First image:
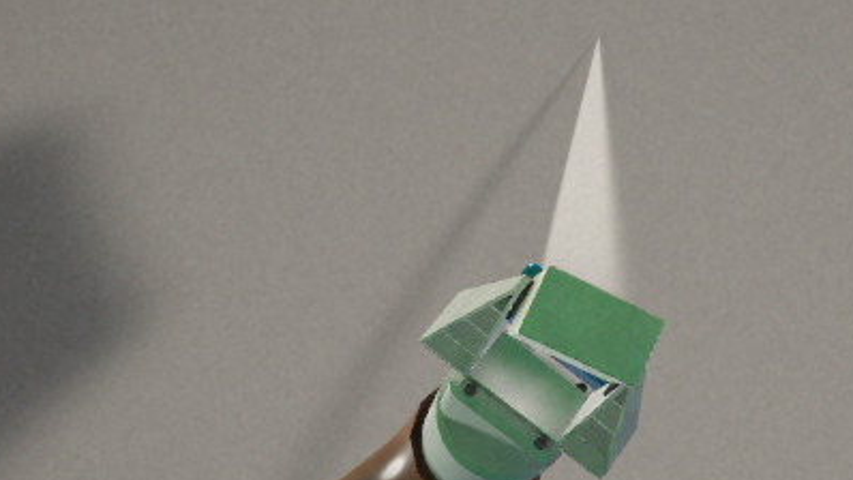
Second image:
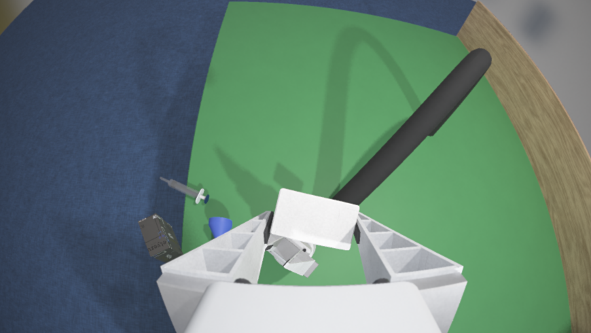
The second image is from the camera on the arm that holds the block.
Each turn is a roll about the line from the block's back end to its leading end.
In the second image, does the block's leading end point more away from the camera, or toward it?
away
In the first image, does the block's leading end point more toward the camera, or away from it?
toward
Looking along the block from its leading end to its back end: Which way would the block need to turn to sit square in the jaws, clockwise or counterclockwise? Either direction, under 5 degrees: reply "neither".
clockwise
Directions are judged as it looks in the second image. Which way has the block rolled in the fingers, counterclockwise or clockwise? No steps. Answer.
clockwise
